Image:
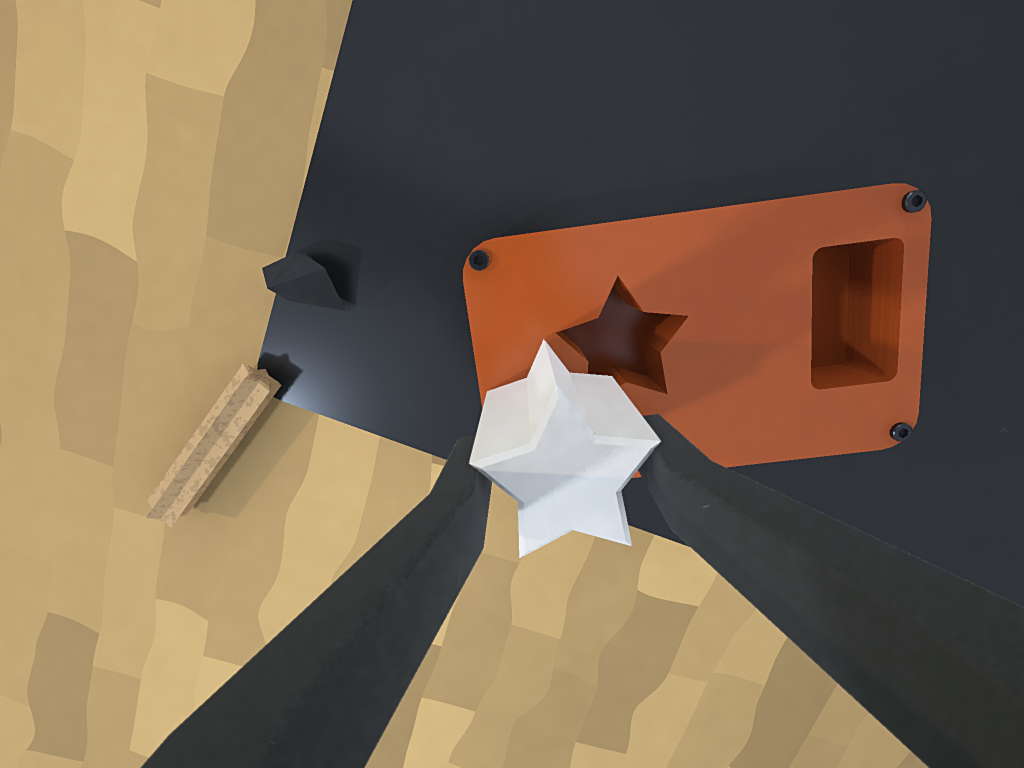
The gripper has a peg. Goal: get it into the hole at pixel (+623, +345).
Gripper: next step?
Shift the peg 21 mm right and 18 mm up in the image. Then slide it straight in.
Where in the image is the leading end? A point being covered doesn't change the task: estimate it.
(551, 402)
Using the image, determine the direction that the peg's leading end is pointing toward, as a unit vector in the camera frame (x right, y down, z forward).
[0.02, -0.24, 0.97]
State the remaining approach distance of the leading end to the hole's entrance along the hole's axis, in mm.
Unclear from nearly end-on: probably 0 to 10 mm. A look from the side would help.
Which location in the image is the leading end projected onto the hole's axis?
(623, 345)
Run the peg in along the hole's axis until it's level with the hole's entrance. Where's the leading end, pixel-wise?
(551, 401)
